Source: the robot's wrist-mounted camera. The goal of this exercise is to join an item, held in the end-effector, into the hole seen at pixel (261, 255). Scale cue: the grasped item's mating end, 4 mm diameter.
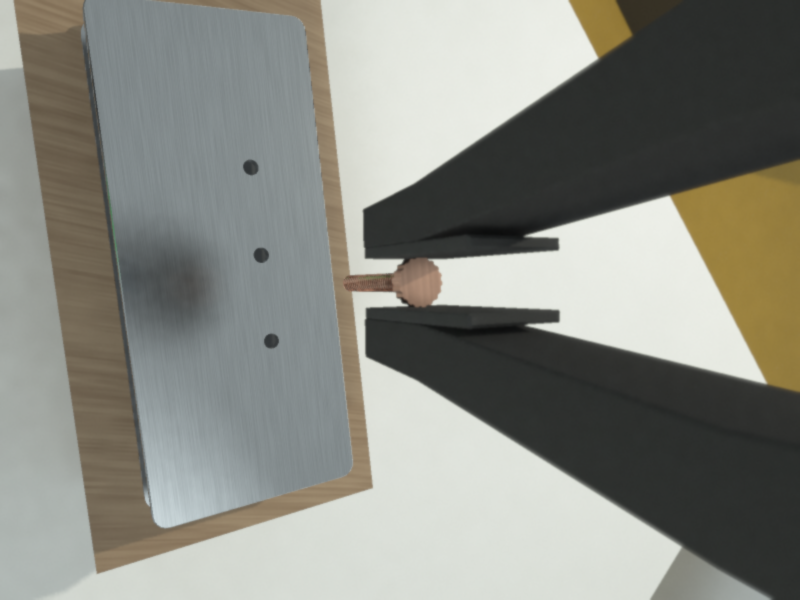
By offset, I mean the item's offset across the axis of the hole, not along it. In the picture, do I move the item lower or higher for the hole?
Move it higher in the picture.
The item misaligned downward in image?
Yes
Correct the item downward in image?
No
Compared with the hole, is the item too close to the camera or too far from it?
Too close
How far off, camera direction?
4 mm too close to the camera.
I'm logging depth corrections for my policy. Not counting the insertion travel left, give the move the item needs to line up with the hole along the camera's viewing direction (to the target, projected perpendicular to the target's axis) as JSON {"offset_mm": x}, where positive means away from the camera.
{"offset_mm": 4}
